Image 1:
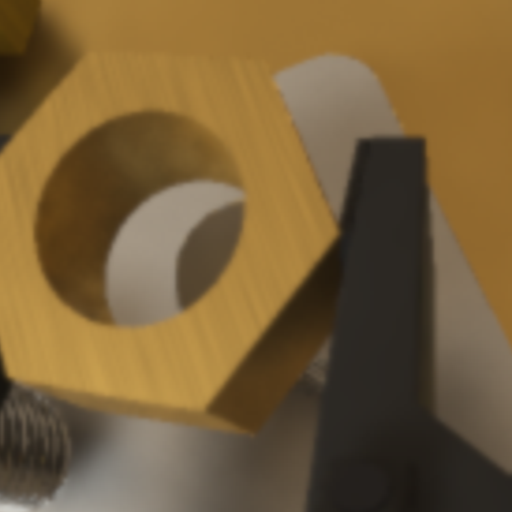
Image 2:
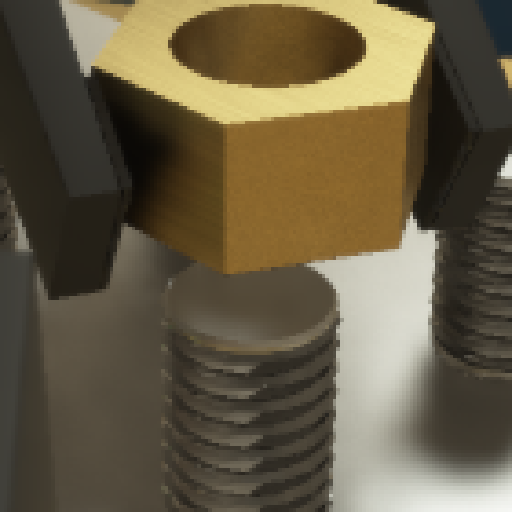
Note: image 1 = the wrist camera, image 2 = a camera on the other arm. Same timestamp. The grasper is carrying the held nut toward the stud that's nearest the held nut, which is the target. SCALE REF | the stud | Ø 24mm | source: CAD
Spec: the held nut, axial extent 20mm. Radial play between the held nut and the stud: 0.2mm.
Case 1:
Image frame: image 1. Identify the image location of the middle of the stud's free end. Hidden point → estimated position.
(248, 273)
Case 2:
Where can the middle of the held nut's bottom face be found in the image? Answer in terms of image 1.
(193, 271)
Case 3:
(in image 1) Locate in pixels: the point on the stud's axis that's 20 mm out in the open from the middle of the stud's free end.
(205, 225)
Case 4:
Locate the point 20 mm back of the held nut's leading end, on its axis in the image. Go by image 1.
(136, 215)
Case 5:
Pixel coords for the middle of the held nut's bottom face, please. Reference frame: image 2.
(265, 188)
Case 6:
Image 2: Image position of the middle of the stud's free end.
(251, 295)
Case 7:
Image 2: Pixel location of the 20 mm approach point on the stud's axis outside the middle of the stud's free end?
(253, 159)
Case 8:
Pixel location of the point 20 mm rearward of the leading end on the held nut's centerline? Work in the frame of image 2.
(267, 46)
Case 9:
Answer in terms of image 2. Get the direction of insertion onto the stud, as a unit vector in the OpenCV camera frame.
[-0.02, 0.87, 0.50]
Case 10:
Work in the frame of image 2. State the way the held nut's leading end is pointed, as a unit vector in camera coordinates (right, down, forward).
[-0.02, 0.87, 0.50]
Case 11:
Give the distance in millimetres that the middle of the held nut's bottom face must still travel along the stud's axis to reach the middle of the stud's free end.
13.4 mm
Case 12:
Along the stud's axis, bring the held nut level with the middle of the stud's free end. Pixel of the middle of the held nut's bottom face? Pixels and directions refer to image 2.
(263, 276)
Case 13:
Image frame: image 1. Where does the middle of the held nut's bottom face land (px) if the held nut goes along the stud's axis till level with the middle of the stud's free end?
(224, 299)
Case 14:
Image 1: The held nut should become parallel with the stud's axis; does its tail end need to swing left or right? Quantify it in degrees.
0°
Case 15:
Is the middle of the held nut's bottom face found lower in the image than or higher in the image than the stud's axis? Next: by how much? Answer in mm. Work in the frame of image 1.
lower, 3.8 mm
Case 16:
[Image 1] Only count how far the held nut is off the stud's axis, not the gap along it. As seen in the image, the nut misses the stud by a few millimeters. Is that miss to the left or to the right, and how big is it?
To the left, 3.2 mm
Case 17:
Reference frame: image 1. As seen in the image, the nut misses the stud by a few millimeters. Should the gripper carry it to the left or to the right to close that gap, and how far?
To the right, 3.2 mm
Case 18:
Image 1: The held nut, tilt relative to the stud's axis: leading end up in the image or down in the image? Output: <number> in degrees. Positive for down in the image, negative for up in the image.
0
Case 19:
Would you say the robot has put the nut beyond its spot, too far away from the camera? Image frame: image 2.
Yes
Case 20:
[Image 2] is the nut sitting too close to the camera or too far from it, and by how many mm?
too far from the camera, 4.7 mm
